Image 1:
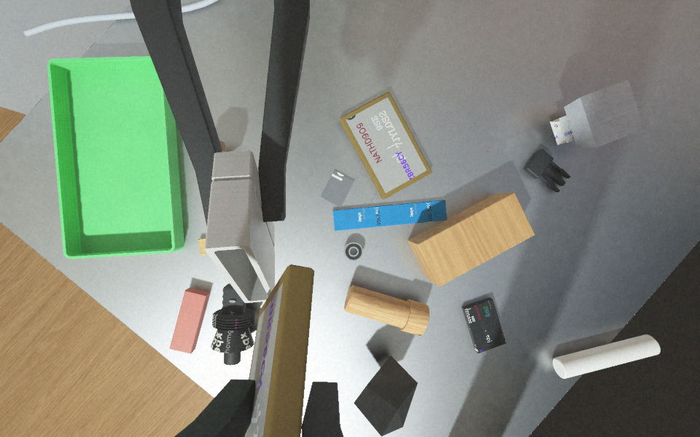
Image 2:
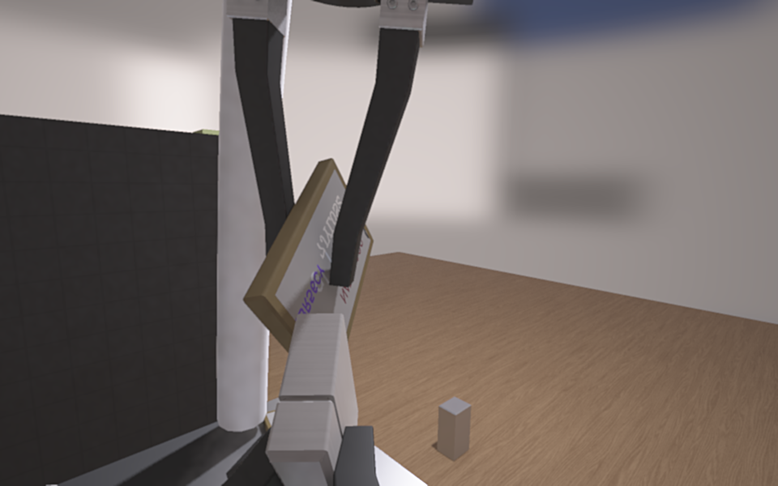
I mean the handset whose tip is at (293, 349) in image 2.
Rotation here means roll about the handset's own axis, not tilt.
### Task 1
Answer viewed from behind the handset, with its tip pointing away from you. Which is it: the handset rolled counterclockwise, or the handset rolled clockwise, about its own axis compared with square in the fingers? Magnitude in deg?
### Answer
22° clockwise
